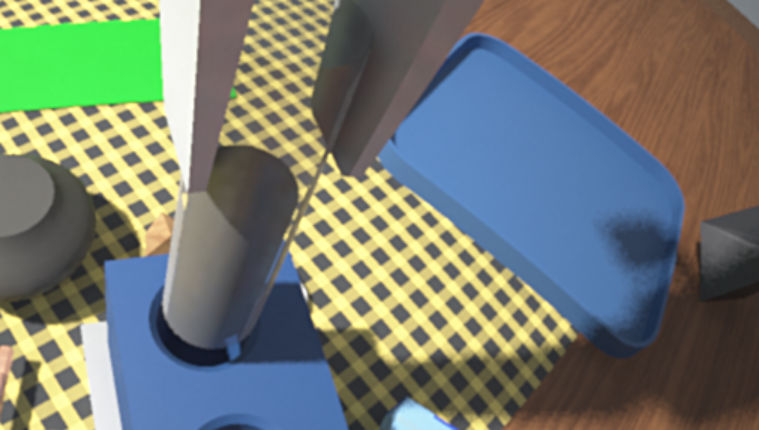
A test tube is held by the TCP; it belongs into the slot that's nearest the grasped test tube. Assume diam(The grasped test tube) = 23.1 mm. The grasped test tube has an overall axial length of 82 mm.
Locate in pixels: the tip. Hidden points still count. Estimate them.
(210, 306)
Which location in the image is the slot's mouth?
(204, 319)
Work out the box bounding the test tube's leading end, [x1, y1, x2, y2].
[167, 269, 252, 345]
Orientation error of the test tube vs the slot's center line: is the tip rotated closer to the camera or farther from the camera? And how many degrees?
0°
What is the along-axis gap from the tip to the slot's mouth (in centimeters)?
0.87 cm
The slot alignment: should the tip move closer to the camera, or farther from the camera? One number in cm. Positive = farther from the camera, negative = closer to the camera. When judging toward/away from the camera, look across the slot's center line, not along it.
0.07
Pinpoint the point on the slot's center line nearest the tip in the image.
(209, 303)
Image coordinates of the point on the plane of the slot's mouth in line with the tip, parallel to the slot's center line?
(205, 322)
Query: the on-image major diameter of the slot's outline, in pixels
97 px
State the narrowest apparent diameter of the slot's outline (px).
85 px
